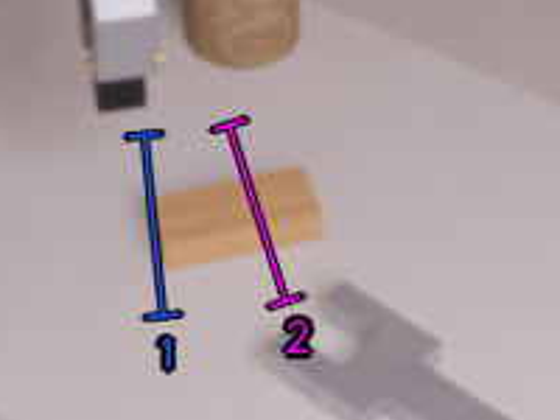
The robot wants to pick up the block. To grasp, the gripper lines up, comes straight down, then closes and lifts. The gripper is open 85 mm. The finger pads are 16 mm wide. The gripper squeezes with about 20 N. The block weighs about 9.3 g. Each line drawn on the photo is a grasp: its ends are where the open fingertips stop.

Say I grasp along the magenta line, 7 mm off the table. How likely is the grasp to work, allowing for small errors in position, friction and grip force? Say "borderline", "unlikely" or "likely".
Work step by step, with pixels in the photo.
Open fingertips: [229, 124] and [285, 301]
Way in: clear.
The fingers overlap it by 5 mm from their tips.
Width at the pads: 23 mm
Once gripped, the pads press on it head-on.
Weight: about 9.3 g
Center of mass: [234, 217], 8 mm horizontally from the middle of where it's gripped
The pads can hold that.
Answer: likely
